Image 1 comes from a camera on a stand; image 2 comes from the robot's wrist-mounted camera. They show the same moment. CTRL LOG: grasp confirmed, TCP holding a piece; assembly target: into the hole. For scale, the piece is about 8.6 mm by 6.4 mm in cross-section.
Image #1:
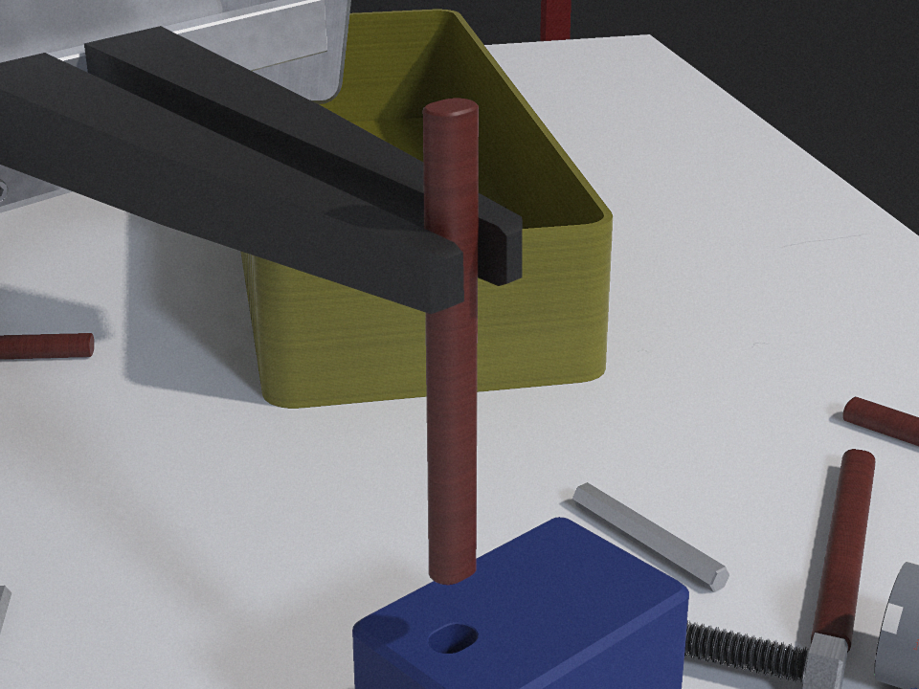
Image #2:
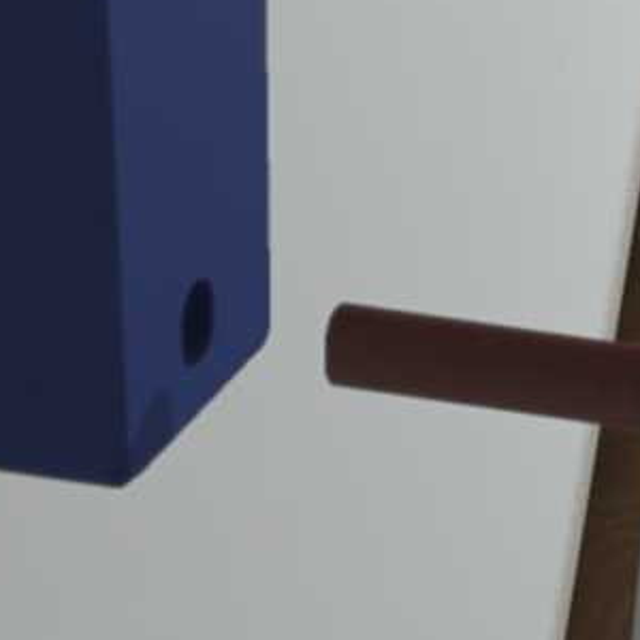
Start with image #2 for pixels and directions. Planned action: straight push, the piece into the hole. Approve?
Yes. It's lined up and straight, so slide it straight in.
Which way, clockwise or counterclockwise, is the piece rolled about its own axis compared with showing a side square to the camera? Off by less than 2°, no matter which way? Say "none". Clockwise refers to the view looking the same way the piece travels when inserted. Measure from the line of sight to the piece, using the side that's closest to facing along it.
counterclockwise
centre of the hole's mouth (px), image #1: x=452, y=637
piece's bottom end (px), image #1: x=452, y=572
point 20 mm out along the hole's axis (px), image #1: x=452, y=540
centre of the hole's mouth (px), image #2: x=198, y=323
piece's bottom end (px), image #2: x=334, y=343
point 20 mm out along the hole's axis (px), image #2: x=400, y=353
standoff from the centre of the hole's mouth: 14 mm
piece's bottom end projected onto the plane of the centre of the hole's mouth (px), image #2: x=198, y=323
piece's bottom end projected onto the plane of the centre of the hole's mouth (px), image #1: x=452, y=637
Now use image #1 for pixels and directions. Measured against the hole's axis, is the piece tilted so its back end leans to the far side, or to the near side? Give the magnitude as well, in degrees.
0°
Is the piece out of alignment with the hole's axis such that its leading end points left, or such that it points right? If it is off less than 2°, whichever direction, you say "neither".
neither
